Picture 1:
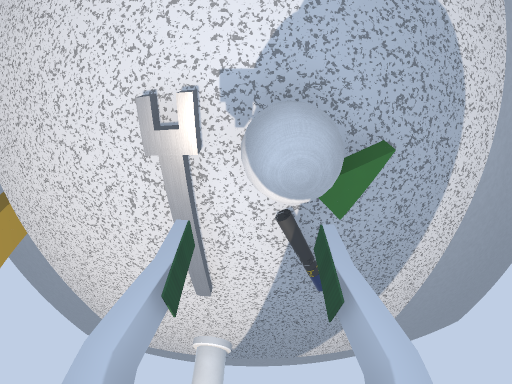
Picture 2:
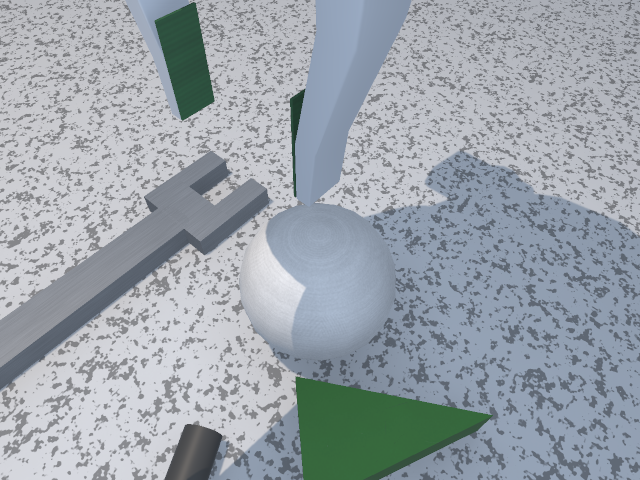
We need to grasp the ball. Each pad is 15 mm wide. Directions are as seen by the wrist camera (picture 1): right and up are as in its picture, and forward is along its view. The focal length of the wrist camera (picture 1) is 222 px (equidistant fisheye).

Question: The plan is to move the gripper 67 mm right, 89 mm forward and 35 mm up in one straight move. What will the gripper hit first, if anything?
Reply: The ball

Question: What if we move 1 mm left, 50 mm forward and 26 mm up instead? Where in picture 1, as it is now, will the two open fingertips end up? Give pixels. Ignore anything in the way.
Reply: (212, 178) and (294, 180)

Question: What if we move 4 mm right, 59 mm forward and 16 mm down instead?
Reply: (223, 241) and (298, 243)
